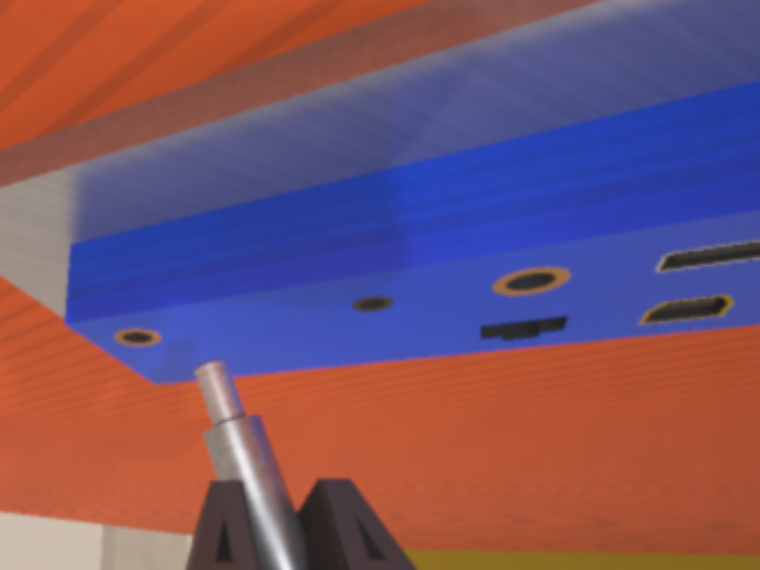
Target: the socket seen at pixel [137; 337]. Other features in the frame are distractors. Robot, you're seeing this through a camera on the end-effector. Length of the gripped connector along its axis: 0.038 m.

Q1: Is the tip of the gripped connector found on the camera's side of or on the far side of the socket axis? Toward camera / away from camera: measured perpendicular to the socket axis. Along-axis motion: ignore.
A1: camera's side
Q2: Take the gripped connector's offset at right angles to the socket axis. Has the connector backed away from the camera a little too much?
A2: No
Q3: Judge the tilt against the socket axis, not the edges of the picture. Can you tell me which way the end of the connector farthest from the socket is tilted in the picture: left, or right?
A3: Right
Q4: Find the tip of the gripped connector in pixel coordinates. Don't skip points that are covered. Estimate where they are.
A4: (208, 362)
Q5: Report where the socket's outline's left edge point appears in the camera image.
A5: (122, 337)
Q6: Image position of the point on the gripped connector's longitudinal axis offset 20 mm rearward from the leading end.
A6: (250, 479)
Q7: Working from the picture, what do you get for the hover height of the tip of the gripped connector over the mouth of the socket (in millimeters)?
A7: 9
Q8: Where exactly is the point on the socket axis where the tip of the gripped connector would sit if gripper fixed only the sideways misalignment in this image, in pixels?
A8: (135, 384)
